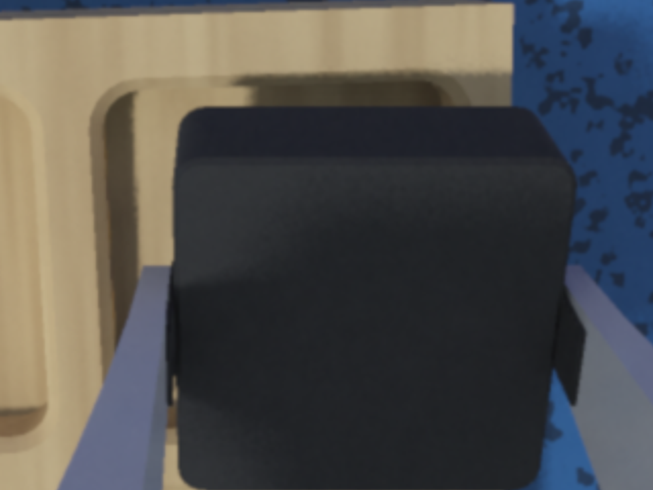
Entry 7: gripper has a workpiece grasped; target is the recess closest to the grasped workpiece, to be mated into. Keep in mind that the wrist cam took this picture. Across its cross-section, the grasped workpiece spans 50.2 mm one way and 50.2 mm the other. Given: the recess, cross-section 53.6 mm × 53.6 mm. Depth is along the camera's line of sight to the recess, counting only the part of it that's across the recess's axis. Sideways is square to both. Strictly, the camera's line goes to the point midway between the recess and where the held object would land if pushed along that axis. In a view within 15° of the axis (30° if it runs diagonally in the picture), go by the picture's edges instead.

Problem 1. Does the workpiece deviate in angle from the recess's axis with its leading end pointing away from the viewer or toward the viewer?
toward

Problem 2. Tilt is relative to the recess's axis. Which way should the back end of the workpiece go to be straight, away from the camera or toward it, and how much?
Toward the camera, 10 degrees.

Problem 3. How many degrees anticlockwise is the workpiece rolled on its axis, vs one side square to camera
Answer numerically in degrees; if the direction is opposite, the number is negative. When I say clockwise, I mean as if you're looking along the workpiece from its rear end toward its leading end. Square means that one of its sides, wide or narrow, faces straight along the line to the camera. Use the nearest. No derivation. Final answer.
-13

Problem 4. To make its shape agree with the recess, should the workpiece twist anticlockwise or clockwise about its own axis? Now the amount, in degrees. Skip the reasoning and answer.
1 degree anticlockwise

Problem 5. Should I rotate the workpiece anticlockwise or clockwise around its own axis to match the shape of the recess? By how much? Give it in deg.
1 degree anticlockwise
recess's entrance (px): x=285, y=262
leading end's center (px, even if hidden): x=352, y=268
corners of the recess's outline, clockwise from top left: x=100, y=93, x=460, y=80, x=456, y=418, x=118, y=435
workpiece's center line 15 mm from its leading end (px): x=362, y=318
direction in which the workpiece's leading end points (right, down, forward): [0.00, -0.42, 0.91]
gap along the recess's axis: 9.8 mm
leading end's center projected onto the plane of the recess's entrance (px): x=342, y=252
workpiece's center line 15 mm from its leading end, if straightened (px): x=370, y=295
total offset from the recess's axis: 8.9 mm
